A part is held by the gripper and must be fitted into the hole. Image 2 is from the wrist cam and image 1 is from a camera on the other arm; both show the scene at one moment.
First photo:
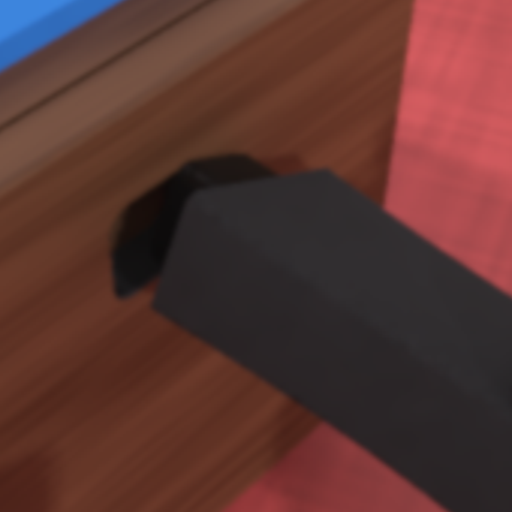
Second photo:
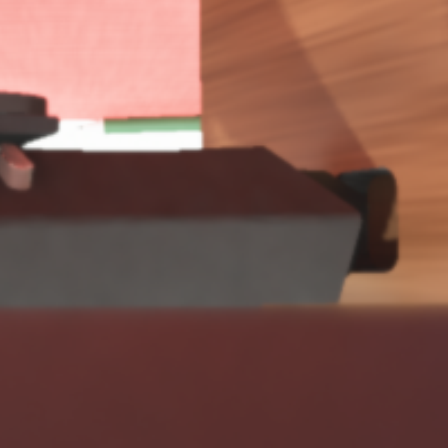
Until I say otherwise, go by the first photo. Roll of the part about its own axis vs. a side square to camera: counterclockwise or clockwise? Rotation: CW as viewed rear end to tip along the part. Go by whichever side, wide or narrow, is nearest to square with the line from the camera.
Counterclockwise
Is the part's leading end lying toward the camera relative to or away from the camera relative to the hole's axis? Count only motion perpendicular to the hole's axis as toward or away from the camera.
Away
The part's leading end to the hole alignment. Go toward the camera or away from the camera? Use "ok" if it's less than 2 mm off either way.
Toward
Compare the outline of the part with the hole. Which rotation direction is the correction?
Counterclockwise
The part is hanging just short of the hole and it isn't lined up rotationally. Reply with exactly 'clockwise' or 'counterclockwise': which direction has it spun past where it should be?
clockwise
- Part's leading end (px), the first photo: (197, 204)
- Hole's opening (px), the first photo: (158, 231)
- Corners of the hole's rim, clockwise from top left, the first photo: (110, 218), (201, 155), (201, 243), (117, 305)
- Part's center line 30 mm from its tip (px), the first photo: (449, 375)
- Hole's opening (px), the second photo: (363, 221)
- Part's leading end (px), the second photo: (336, 224)
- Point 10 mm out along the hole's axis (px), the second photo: (295, 221)
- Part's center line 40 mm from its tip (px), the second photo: (22, 228)
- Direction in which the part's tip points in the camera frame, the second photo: [0.79, -0.02, 0.61]
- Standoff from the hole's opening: 0 mm
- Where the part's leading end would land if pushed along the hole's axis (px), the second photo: (337, 224)
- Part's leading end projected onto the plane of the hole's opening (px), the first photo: (196, 204)
